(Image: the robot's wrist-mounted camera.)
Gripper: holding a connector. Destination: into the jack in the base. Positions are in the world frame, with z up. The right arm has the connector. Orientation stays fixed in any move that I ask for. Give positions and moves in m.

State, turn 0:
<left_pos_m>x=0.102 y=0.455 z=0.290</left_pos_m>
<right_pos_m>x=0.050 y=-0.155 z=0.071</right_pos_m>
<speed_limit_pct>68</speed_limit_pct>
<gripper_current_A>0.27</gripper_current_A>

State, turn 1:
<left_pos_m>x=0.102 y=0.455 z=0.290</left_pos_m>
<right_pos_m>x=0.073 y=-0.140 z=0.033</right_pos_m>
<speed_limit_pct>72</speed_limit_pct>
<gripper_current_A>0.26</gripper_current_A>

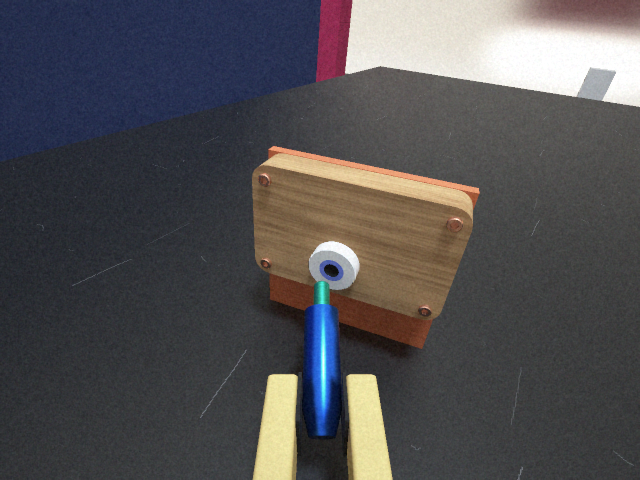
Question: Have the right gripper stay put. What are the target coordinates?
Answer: x=0.073 y=-0.140 z=0.033

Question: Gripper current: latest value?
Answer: 0.26 A
